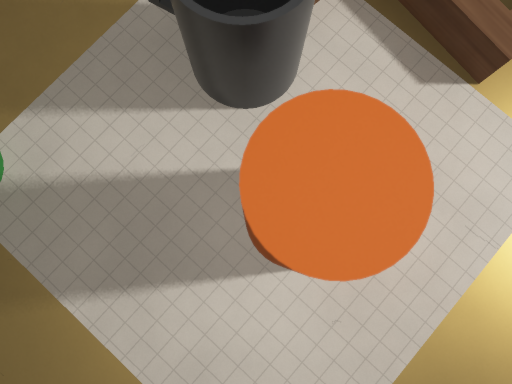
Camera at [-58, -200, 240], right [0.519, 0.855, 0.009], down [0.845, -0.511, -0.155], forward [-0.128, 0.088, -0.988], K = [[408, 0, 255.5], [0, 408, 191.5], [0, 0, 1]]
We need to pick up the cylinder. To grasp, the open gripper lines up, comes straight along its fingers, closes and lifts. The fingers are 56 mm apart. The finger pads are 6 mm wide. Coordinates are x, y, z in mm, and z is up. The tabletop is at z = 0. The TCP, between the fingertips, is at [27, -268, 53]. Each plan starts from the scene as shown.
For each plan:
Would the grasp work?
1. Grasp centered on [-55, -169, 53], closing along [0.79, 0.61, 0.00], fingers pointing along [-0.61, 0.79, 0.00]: No.
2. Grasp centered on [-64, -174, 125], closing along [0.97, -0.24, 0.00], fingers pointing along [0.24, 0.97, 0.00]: No.
